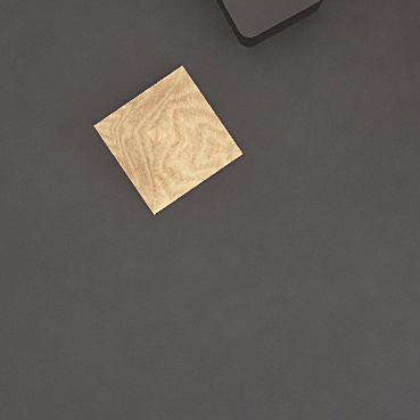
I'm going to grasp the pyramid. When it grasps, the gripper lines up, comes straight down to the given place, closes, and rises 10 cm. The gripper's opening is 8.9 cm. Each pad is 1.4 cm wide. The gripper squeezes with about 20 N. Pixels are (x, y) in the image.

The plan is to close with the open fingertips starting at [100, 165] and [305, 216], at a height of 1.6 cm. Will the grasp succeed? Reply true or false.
false
